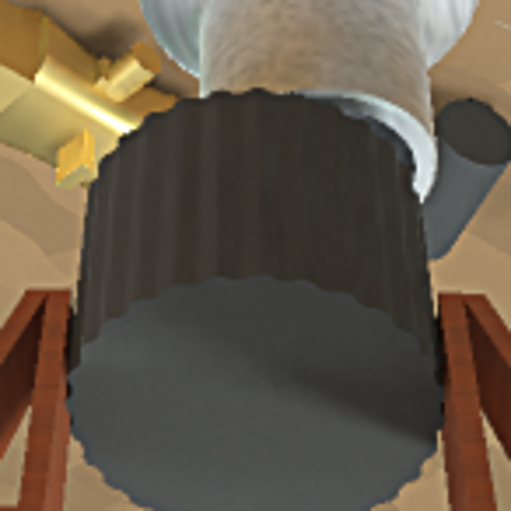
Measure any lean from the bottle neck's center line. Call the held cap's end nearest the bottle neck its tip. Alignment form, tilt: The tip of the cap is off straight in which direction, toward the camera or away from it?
The tip is off straight by 10° away from the camera.
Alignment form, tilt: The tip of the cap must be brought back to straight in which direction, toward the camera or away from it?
The tip must be brought back 10° toward the camera.
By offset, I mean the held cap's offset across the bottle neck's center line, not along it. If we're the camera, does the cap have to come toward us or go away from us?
away from us
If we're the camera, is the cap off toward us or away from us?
toward us
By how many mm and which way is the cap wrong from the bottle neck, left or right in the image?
5.6 mm left
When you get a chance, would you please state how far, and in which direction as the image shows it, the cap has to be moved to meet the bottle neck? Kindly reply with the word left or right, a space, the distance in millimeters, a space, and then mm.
right 5.6 mm
